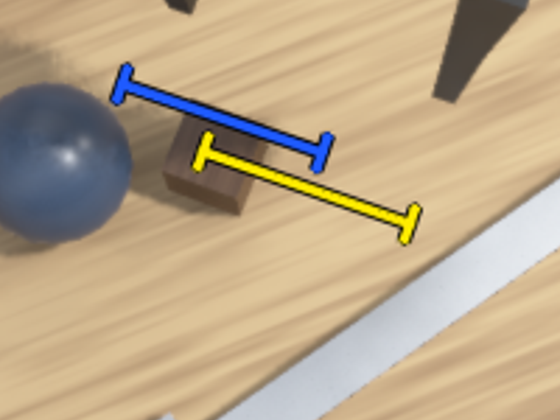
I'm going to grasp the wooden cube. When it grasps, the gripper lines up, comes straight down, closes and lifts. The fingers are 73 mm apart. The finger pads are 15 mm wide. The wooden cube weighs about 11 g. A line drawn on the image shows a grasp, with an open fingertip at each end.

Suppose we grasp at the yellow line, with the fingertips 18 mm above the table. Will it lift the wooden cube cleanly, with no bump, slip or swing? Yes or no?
No
